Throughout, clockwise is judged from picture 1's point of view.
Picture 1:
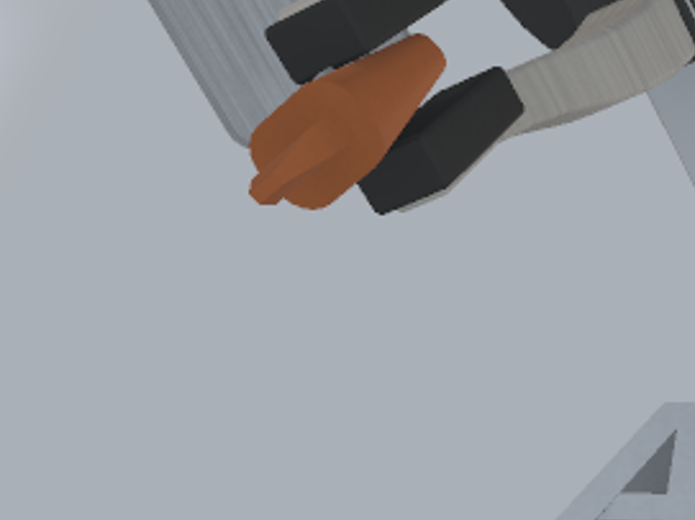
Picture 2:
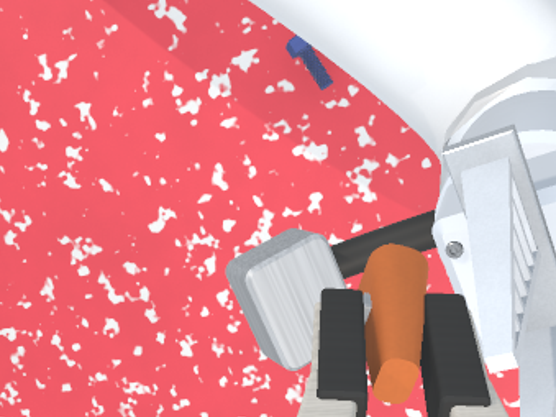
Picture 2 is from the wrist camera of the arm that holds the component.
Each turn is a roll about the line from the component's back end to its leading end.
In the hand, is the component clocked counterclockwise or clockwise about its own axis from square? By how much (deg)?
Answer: Counterclockwise, 13.2°
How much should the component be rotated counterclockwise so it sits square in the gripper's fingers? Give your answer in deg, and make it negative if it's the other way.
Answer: -13.2
